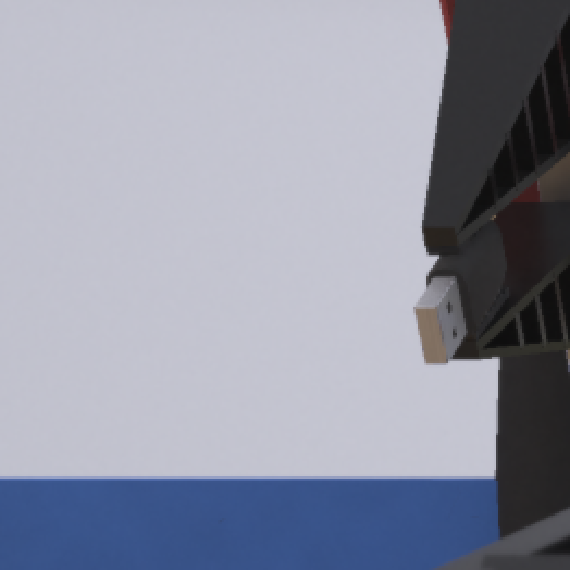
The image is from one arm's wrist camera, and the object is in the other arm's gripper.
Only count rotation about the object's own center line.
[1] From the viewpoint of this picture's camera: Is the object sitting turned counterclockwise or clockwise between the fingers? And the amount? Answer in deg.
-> 0 deg
